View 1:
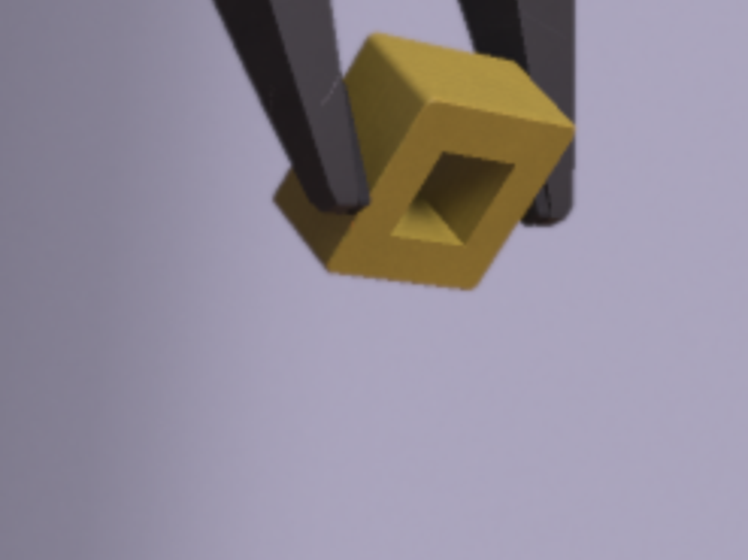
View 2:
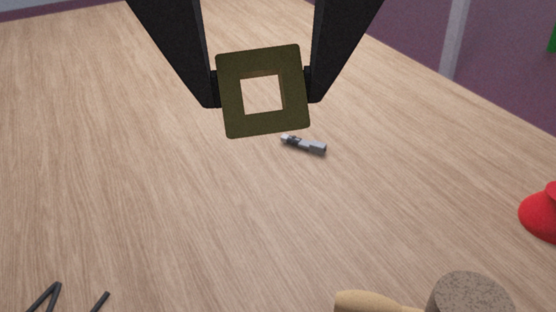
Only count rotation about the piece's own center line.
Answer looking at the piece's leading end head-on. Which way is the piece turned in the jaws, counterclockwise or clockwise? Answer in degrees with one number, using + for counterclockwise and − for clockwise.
-5
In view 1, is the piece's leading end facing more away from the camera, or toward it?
Toward
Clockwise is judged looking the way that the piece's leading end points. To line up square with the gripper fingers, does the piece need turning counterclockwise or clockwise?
Clockwise
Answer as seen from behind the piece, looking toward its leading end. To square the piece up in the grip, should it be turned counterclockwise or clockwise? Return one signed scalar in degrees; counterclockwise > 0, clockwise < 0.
-5
